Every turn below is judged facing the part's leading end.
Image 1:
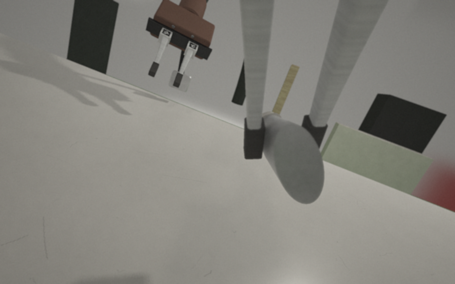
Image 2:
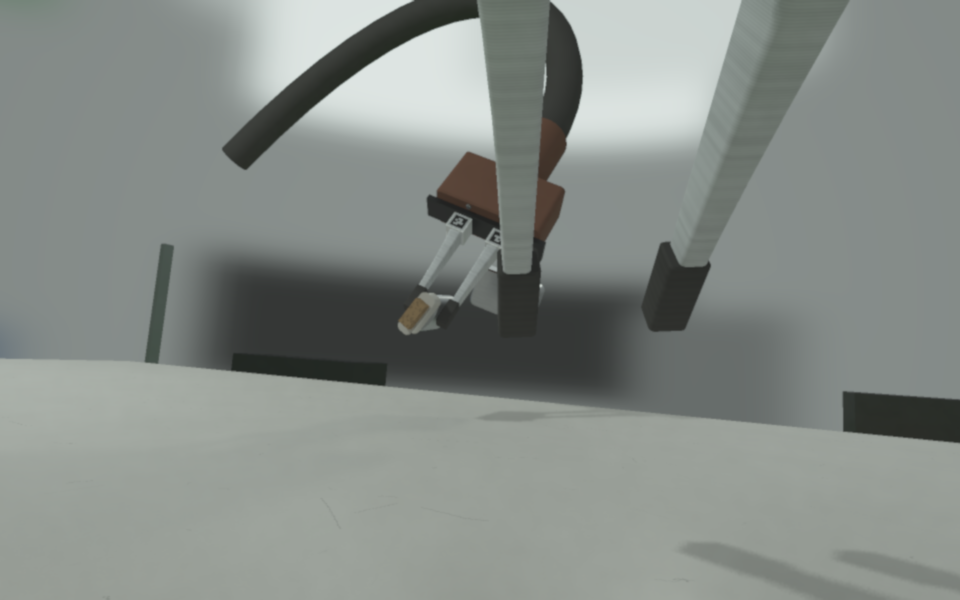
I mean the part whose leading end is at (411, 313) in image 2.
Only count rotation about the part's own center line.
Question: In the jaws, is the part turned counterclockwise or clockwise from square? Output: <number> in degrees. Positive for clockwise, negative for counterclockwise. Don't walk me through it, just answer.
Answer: 16
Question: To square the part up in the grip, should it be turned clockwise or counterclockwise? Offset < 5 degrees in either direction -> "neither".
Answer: Counterclockwise
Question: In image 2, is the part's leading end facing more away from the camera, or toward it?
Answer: Toward
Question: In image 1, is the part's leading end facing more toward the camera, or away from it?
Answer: Away
